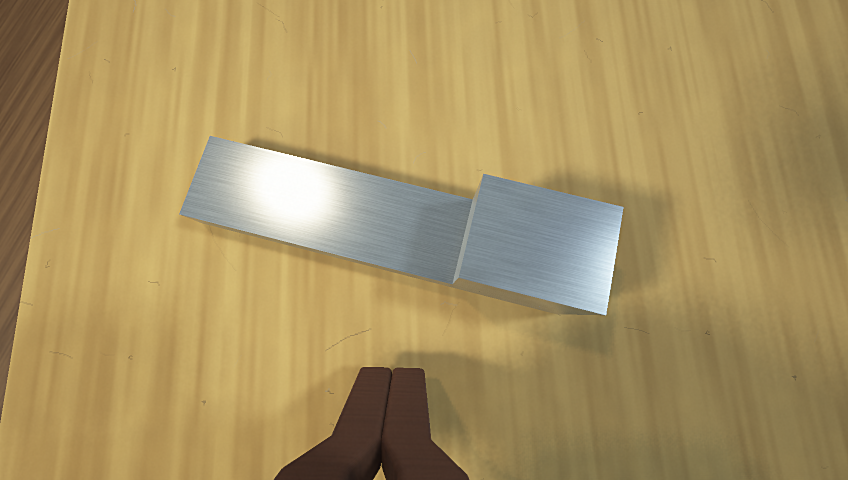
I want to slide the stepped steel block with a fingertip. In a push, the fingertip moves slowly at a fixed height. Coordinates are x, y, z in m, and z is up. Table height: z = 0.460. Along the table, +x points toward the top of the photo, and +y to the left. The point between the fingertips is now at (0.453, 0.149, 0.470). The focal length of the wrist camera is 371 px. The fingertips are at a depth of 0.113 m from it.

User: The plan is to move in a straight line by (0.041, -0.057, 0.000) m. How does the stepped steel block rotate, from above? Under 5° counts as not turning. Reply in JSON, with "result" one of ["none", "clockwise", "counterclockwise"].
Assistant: {"result": "counterclockwise"}

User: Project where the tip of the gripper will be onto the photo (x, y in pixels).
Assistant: (571, 249)

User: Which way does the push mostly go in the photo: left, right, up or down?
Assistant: right

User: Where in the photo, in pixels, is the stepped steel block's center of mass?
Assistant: (428, 232)

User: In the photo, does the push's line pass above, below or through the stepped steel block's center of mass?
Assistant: Below it

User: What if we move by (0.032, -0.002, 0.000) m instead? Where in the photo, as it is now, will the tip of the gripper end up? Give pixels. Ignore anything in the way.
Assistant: (401, 276)

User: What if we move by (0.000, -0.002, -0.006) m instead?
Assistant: (400, 379)

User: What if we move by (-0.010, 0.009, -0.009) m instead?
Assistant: (365, 411)
